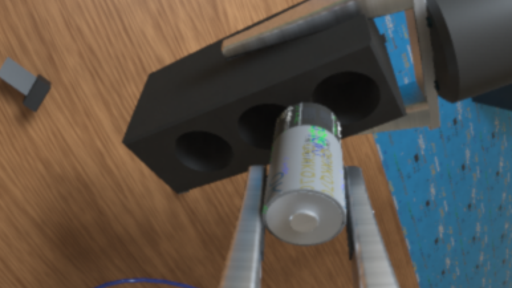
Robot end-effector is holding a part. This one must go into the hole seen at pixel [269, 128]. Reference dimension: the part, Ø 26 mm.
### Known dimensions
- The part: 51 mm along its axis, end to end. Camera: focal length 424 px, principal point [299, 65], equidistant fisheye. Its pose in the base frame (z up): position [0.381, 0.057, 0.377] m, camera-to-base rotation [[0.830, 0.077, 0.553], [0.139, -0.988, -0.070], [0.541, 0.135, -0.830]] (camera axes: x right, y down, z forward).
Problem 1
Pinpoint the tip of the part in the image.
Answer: [307, 129]
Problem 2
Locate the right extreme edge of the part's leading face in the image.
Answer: [339, 131]
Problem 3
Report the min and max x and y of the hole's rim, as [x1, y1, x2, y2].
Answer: [237, 103, 302, 150]
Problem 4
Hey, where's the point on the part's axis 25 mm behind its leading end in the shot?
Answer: [306, 169]
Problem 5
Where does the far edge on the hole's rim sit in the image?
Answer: [270, 150]
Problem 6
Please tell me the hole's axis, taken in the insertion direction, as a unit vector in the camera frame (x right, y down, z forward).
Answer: [-0.01, -0.59, 0.80]
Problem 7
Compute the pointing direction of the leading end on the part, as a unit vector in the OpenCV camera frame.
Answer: [0.04, -0.43, 0.90]
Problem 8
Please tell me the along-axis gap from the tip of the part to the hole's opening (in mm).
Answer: 3
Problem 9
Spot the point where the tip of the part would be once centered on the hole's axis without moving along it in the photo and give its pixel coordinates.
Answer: [269, 132]
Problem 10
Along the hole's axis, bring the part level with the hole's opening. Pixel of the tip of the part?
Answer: [307, 125]
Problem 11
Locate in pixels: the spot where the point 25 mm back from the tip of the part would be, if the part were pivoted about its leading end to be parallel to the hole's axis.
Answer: [309, 178]
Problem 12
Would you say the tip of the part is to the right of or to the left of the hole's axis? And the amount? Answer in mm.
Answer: 15 mm right
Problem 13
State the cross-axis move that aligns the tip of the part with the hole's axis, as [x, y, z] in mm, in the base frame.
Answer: [-12.4, -3.3, -8.7]
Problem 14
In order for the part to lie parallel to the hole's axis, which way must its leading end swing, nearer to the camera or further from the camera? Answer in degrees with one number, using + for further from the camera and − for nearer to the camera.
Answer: -11.1
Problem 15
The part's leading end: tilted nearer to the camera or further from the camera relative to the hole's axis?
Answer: Further
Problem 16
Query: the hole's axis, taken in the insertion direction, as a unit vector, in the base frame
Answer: [0.39, 0.53, -0.75]
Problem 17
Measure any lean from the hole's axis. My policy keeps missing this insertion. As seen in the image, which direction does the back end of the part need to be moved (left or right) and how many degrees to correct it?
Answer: Right, 3.2 degrees
